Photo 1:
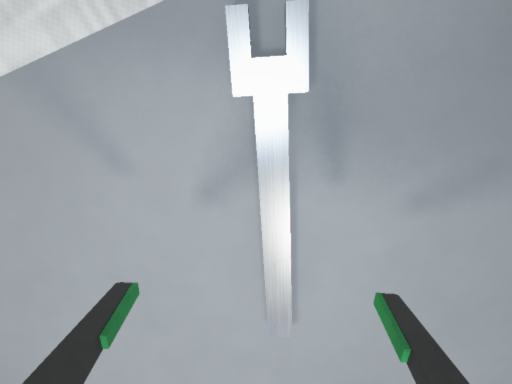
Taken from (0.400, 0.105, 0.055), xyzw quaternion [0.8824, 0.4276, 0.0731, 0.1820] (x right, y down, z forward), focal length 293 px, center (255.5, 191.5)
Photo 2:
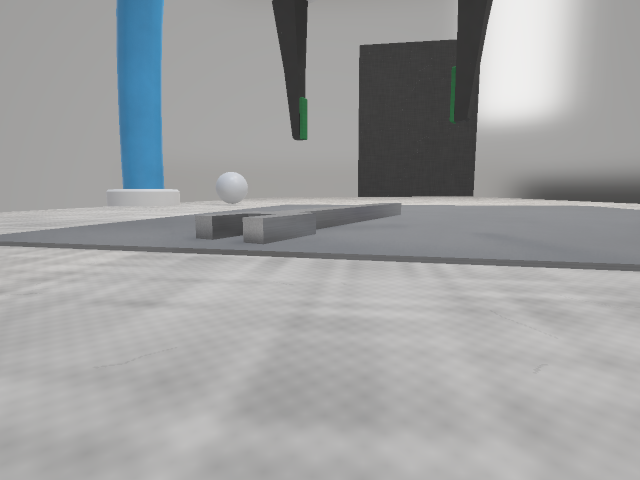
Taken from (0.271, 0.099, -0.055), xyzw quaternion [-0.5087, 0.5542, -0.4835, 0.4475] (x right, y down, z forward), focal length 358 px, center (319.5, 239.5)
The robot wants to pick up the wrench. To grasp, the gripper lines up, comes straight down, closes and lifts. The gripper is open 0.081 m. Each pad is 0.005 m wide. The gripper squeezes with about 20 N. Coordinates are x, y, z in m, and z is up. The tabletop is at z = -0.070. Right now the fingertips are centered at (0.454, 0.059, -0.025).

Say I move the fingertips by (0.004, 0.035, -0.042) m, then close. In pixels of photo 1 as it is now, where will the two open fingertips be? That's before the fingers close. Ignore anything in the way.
(234, 191) and (415, 198)

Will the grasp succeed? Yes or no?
Yes

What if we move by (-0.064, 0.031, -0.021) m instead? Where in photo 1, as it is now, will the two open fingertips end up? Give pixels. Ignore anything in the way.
(84, 71) and (336, 80)
